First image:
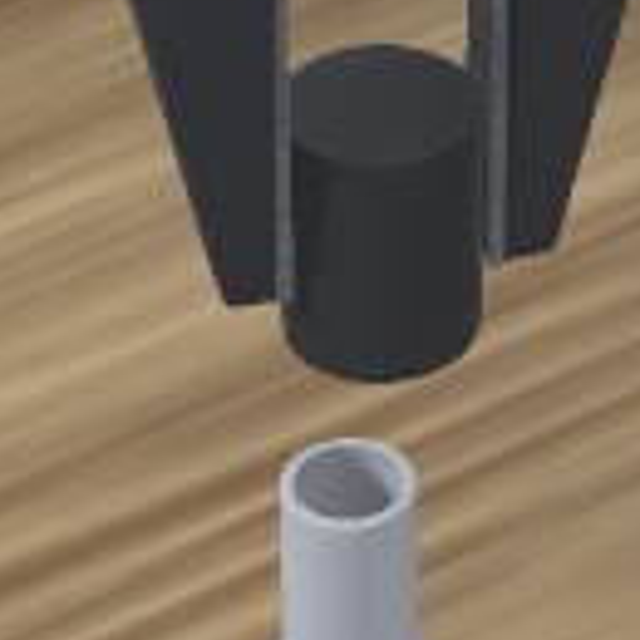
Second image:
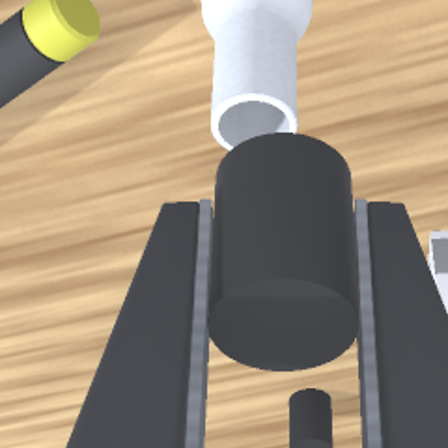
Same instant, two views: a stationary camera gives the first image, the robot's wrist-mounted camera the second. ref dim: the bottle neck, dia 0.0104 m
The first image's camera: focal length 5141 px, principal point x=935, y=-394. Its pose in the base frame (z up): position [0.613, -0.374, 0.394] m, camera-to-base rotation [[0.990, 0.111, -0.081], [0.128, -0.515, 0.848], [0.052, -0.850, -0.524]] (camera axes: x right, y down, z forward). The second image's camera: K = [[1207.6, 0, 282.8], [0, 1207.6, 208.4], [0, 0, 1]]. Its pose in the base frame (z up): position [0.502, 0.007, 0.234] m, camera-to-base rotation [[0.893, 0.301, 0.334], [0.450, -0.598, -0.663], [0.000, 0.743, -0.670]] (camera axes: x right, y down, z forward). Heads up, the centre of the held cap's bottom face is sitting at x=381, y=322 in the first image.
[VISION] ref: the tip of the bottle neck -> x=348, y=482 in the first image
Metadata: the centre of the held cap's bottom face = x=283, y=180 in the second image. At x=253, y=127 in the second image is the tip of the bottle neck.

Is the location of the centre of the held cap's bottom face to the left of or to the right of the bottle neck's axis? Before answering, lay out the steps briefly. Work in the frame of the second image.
Leading end at x=283, y=180, bottle neck at x=253, y=127
Gap along the axis ≈ 12.0 mm
Pushed straight on, it lands at x=283, y=105
Its miss has a component of 29.3 px to the right
Scale that way ≈ 8.47 px/mm
Offset = 29.3 / 8.47 = 3.5 mm
=> Right

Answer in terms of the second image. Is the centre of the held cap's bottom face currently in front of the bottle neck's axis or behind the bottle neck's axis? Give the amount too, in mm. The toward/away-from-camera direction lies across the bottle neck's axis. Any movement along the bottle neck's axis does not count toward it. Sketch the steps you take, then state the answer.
The second image: leading end at x=283, y=180, bottle neck at x=253, y=127
The first image: leading end at x=381, y=322, bottle neck at x=348, y=482
Let g be the gap along the axis, d the offset away from the second image's camera, and s the offset to the right in the second image
s ≈ 3.5 mm
In the second image it looks 5.8 mm out along the axis: 0.7 g + 0.72 d - 0.01 s = 5.8
In the first image it looks 11.8 mm out along the axis: 0.75 g - 0.65 d + 0.14 s = 11.8
Solving: g = 12.0 mm, d = -3.6 mm
=> In front, 3.6 mm
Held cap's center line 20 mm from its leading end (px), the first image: x=379, y=108
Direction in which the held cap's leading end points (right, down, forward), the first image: [-0.04, 0.86, 0.51]
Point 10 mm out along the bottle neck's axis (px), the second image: x=252, y=188
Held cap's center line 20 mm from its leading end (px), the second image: x=283, y=324
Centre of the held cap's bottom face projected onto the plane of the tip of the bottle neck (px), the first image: x=382, y=444
